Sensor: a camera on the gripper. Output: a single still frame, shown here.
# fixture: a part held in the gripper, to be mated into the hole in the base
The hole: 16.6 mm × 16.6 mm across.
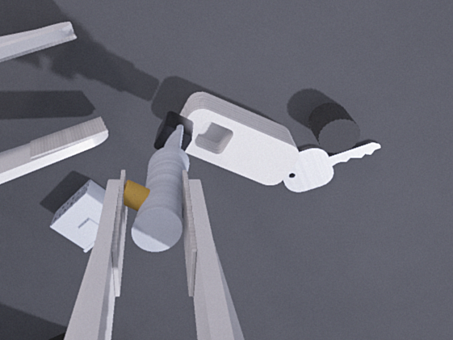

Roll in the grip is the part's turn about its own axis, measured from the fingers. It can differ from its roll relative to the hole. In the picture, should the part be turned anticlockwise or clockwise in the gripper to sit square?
anticlockwise

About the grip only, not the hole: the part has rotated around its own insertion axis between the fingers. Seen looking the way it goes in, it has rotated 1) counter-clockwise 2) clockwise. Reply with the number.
2

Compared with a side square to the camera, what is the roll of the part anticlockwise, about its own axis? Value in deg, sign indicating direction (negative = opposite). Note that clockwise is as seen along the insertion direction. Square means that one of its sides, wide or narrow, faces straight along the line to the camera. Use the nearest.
-18

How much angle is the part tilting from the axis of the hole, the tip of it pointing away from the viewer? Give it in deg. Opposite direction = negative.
-1

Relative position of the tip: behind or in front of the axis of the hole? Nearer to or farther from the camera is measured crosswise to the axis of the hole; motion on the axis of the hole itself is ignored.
In front

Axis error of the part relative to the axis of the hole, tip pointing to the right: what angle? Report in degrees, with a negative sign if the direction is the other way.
4
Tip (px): (175, 126)
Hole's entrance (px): (213, 138)
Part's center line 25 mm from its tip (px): (170, 155)
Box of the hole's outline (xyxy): [192, 119, 235, 156]
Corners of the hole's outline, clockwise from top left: (206, 119), (235, 131), (220, 156), (192, 144)
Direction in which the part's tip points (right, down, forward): [0.14, -0.49, 0.86]
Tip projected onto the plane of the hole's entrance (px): (175, 122)
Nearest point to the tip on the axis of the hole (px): (214, 141)
